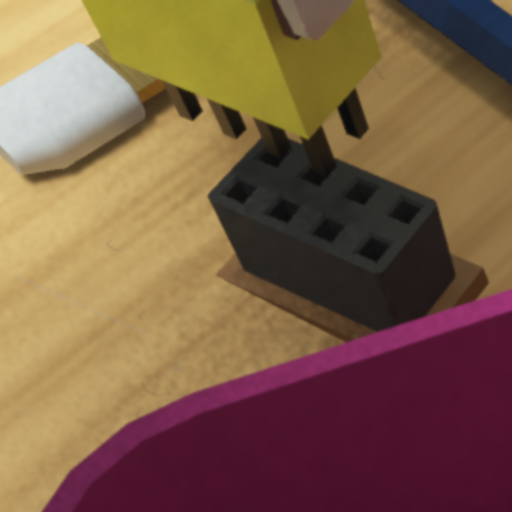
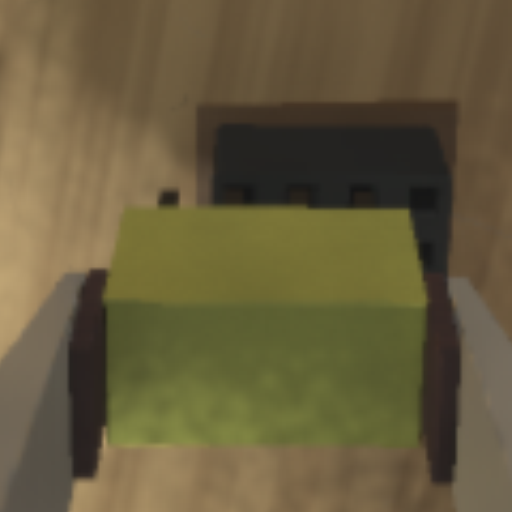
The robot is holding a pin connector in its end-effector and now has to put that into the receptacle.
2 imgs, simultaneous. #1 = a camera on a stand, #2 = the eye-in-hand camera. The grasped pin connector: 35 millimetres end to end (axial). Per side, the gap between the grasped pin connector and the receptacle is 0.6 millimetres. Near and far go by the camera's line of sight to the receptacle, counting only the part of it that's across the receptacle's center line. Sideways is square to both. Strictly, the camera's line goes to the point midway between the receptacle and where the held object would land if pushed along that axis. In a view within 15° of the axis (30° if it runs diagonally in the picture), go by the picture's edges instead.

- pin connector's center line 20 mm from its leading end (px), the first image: (228, 13)
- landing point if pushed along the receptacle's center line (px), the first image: (290, 162)
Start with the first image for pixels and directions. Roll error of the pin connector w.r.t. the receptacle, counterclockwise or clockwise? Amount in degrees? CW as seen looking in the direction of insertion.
0 degrees
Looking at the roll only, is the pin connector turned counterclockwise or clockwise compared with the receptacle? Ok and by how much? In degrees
0 degrees
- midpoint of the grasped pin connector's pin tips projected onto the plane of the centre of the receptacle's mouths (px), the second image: (265, 200)
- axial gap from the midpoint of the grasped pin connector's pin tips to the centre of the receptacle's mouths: 8 mm
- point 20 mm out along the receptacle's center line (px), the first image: (284, 100)
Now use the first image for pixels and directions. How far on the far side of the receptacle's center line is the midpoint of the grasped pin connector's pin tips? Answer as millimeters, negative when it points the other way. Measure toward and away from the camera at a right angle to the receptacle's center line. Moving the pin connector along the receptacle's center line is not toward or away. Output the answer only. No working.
9
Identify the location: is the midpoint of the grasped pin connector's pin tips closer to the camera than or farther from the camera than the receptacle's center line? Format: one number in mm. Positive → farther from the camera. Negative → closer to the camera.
9
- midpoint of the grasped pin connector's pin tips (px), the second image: (266, 228)
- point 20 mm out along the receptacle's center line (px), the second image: (339, 300)
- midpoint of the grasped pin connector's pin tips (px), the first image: (274, 122)
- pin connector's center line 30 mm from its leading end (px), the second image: (264, 352)
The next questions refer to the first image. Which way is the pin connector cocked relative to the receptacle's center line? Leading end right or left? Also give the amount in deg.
right, 1 degree
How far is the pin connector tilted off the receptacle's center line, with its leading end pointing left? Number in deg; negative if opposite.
-1
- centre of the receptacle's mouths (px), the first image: (322, 199)
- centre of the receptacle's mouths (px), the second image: (331, 227)
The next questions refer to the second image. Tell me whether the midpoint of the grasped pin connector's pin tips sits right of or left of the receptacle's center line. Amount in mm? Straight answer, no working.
left, 8 mm
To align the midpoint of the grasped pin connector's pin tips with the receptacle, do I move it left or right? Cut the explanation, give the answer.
right
